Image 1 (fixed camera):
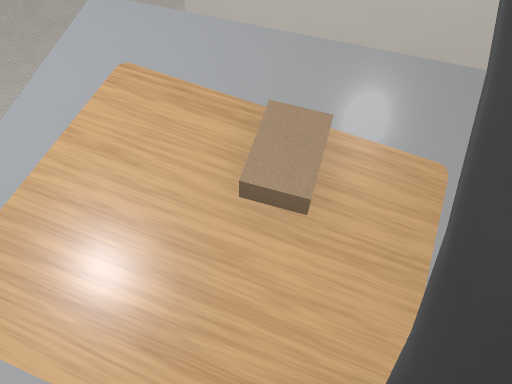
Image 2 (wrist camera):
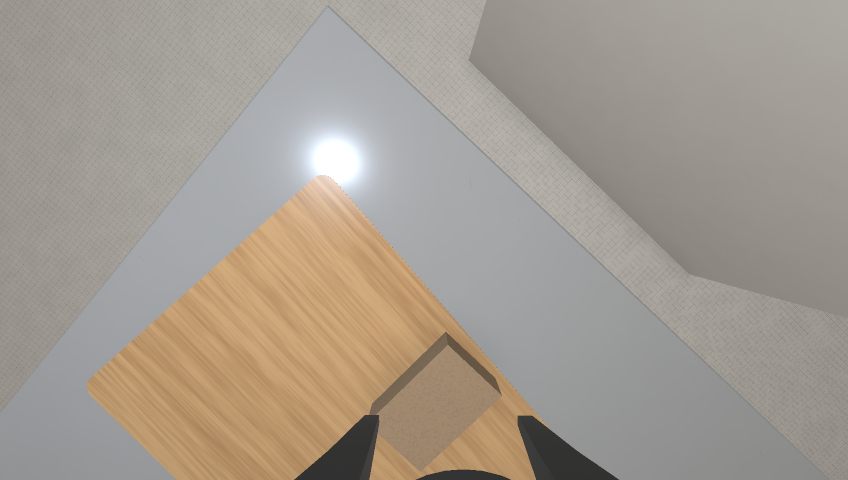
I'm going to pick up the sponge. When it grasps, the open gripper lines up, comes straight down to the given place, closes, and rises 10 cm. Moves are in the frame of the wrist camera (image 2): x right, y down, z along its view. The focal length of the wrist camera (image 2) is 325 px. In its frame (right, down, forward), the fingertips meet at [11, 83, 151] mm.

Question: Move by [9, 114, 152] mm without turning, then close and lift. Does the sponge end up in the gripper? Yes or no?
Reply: No

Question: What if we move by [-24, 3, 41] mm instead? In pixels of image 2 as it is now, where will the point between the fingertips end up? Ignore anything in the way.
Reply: [401, 386]

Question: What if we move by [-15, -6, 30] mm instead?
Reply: [416, 378]

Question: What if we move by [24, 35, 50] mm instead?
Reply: [480, 430]

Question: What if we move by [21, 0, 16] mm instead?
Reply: [486, 401]

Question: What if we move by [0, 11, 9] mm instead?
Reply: [446, 430]

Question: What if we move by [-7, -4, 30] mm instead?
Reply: [431, 382]
